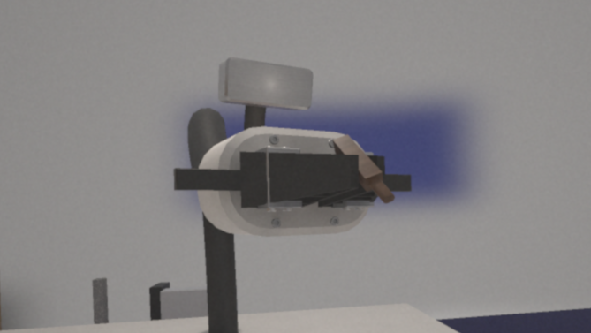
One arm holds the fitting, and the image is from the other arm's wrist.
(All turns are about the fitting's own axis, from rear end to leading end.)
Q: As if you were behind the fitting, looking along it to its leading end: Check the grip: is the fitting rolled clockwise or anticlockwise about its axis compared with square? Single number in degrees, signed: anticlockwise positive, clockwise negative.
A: -24.7

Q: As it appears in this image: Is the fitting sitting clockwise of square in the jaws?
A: No

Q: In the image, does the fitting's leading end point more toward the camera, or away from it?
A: Toward

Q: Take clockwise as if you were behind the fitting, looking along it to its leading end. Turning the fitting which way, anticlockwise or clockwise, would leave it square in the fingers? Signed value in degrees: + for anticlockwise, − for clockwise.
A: 24.7
